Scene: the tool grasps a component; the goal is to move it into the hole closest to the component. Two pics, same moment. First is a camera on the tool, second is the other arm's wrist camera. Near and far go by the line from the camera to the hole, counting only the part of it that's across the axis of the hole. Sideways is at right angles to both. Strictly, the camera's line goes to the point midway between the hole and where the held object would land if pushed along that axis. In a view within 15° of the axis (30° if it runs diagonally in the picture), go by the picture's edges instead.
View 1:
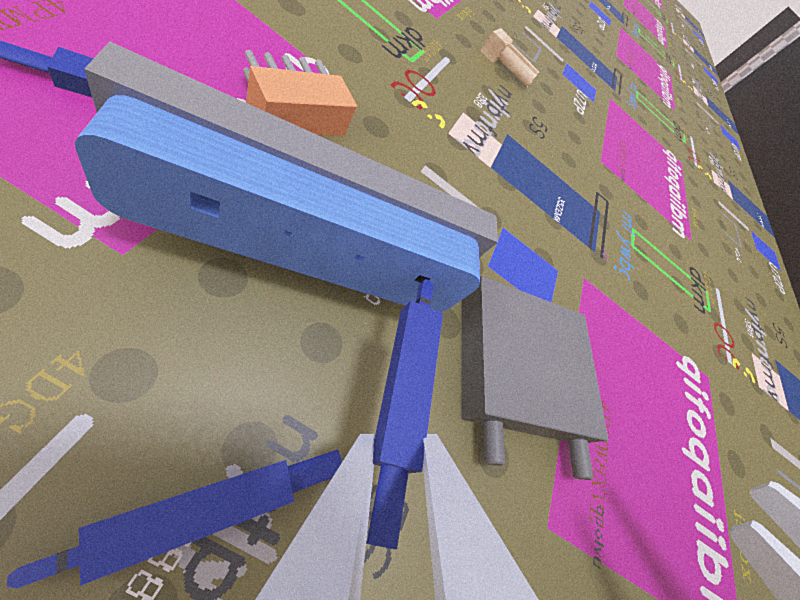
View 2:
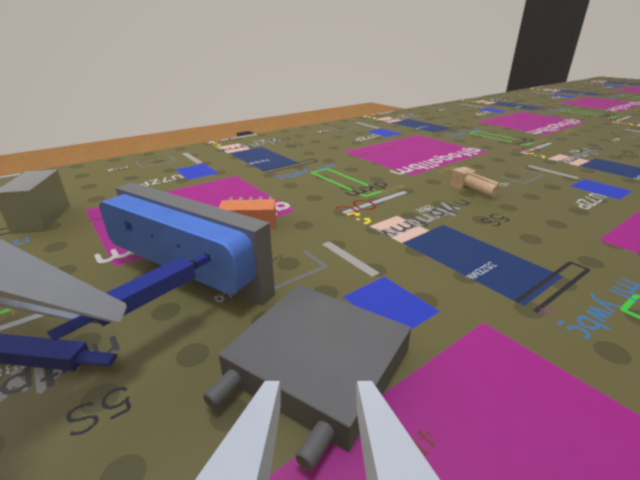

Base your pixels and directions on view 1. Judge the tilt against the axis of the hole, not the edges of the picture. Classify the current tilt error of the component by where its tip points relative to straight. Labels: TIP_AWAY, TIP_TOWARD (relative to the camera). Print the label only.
TIP_AWAY
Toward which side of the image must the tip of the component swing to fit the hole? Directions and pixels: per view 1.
Left
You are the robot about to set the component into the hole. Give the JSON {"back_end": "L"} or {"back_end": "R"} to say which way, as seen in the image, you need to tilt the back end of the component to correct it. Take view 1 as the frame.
{"back_end": "R"}
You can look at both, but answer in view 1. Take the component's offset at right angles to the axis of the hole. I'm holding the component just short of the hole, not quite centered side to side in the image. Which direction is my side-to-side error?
Rightward.
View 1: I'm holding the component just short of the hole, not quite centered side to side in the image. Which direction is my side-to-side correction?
Leftward.
